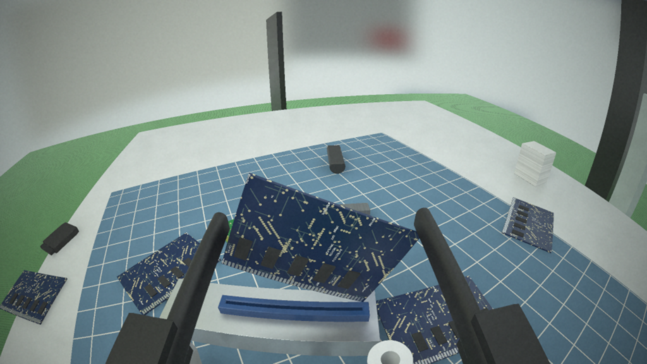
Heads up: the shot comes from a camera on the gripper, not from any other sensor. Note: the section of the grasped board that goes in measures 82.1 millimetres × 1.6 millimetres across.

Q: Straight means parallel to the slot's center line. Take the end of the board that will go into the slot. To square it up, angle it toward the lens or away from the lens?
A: Toward the lens

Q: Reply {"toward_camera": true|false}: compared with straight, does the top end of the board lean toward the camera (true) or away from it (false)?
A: {"toward_camera": true}

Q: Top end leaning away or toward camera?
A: toward

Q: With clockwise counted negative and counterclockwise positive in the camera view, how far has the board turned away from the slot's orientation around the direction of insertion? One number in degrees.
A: +3°

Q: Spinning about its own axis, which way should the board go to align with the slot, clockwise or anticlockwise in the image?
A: It should go clockwise.

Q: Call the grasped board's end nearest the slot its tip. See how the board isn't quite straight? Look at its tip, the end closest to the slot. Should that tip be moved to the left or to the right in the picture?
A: Right

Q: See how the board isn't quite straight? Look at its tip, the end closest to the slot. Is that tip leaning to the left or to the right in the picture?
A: Left

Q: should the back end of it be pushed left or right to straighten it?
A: left

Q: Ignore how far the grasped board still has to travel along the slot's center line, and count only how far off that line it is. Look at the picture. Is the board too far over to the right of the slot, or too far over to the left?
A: right

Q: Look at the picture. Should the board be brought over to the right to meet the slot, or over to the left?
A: left
